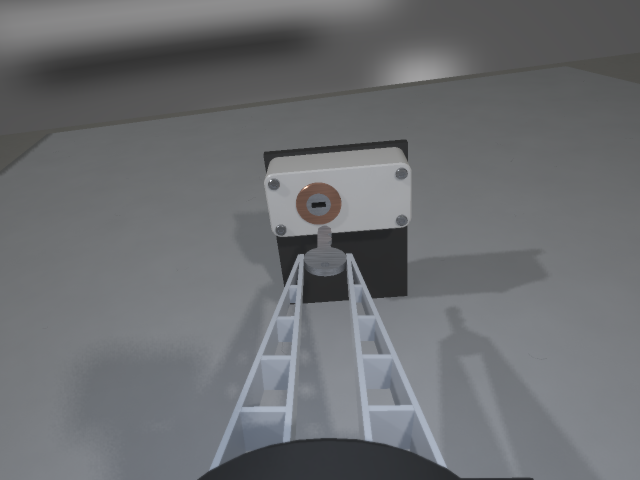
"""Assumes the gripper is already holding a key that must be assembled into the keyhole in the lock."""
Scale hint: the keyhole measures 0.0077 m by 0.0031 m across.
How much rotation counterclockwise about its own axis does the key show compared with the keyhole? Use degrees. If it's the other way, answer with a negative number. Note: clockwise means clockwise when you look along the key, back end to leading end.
-4
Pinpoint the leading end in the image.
[324, 227]
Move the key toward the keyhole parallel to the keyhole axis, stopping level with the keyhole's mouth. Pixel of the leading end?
[324, 215]
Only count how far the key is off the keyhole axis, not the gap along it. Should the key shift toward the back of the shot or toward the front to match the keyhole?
Toward the front
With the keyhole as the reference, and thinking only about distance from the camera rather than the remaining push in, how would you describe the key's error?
Further from the camera than the target
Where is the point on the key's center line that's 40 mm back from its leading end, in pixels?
[325, 270]
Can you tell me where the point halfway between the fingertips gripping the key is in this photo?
[325, 257]
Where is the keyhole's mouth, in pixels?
[318, 204]
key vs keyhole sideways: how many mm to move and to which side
3 mm, left
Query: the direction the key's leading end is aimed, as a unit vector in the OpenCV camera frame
[0.00, -0.50, 0.87]
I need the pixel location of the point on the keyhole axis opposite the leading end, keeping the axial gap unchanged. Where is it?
[318, 216]
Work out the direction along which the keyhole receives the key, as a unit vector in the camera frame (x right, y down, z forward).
[0.00, -0.50, 0.87]
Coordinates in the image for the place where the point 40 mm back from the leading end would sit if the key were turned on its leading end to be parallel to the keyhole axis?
[325, 270]
